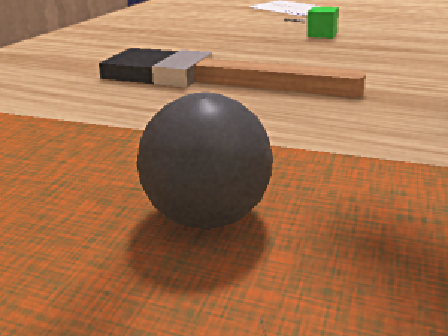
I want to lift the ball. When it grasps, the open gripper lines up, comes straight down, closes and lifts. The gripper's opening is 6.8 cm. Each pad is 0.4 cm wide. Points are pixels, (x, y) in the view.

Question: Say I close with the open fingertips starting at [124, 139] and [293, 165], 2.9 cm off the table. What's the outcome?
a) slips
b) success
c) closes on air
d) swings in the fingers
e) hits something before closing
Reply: b
